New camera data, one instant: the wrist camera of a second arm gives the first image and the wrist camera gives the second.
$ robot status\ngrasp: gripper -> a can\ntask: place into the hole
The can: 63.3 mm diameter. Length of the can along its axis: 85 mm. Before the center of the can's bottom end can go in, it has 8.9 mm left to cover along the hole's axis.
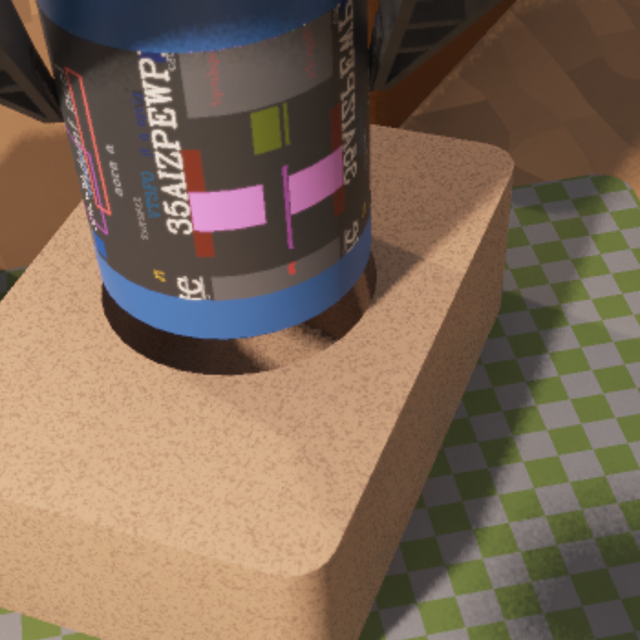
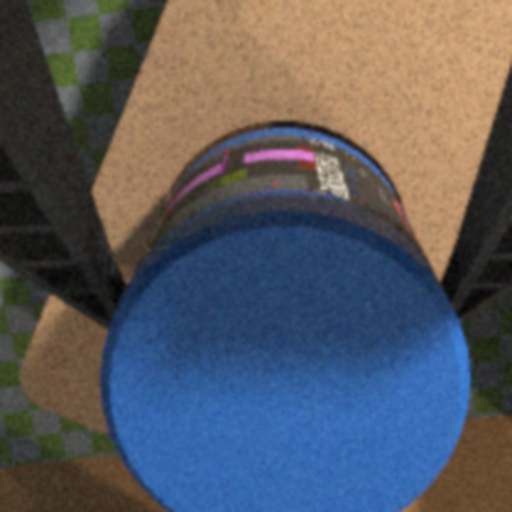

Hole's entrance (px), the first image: (238, 278)
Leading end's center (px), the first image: (235, 252)
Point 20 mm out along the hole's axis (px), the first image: (229, 209)
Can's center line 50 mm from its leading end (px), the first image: (210, 52)
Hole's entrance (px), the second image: (283, 249)
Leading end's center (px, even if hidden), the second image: (282, 254)
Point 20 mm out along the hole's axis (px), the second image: (283, 273)
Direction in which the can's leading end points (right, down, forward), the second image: [0.00, -0.37, 0.93]
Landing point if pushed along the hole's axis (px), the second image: (282, 244)
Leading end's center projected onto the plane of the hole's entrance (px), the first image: (239, 282)
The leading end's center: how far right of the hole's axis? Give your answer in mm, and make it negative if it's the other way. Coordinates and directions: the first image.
0.0
